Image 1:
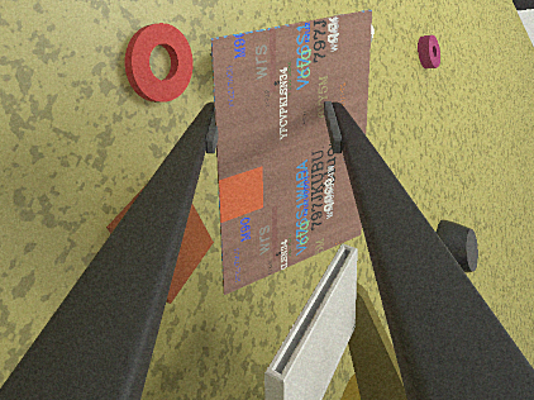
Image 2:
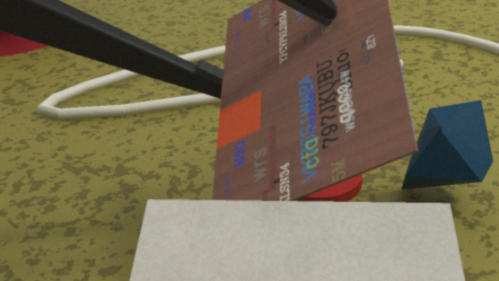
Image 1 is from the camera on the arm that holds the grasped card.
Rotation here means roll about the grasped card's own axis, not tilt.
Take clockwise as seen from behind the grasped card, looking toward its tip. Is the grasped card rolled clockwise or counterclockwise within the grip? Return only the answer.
Counterclockwise

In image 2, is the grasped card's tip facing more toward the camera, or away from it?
Toward

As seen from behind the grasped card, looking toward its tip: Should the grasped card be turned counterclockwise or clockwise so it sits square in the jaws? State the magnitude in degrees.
28 degrees clockwise

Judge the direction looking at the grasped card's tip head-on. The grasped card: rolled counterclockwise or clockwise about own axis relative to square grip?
Clockwise

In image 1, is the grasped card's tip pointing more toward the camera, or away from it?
Away
